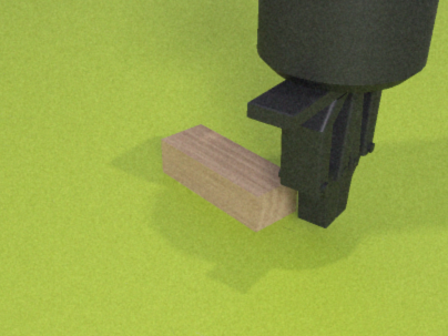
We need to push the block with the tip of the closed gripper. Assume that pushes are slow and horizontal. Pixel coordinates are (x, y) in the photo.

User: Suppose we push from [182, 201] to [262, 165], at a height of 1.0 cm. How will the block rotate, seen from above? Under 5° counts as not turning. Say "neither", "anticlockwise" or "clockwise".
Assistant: anticlockwise
